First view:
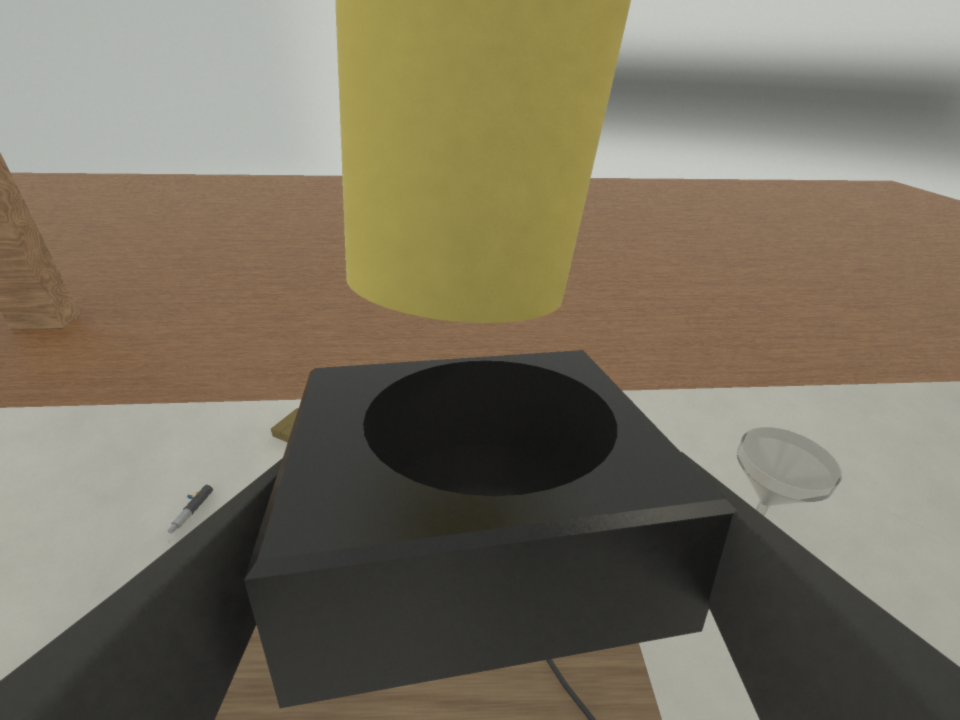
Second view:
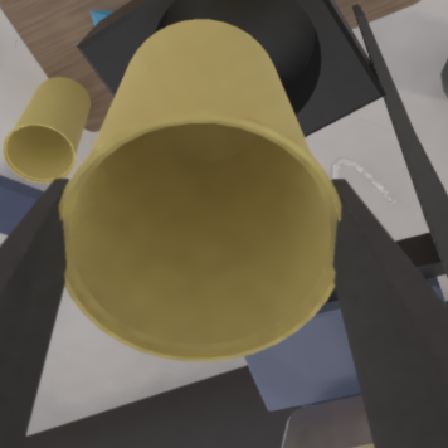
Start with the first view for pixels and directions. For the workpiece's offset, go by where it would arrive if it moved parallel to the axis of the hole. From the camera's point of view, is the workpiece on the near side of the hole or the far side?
The far side.
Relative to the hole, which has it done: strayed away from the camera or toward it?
away
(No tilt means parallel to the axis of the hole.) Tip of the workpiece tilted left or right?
Left
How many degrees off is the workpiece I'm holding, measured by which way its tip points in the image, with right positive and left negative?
-6°
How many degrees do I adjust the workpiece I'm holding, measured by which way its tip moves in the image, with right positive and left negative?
6°
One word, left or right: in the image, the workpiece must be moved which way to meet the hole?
right
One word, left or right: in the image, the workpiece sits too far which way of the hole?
left
